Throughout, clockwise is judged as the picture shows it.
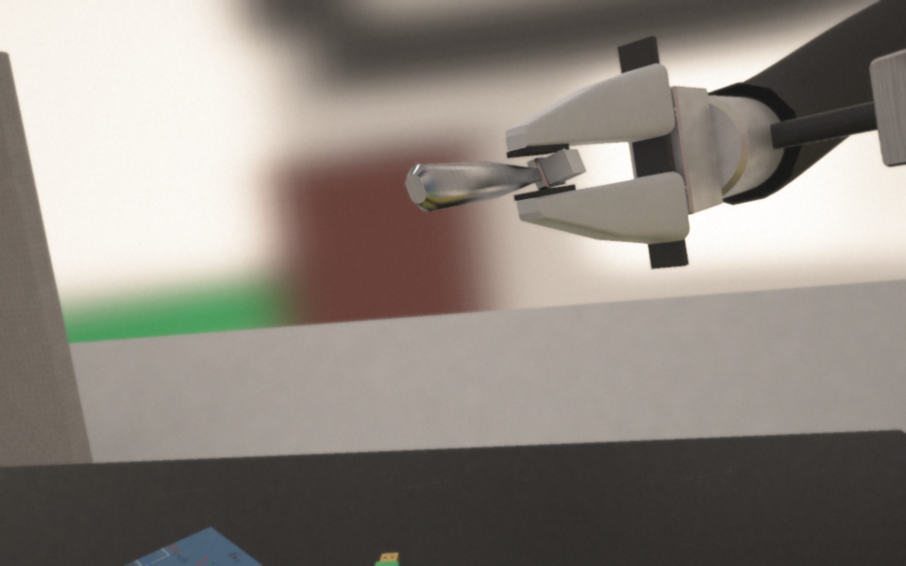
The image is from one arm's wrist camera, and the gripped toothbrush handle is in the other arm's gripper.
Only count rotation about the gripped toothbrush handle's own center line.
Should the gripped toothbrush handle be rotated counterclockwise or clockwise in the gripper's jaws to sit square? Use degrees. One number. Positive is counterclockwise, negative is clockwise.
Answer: -13
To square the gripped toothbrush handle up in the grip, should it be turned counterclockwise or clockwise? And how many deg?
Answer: clockwise, 13°
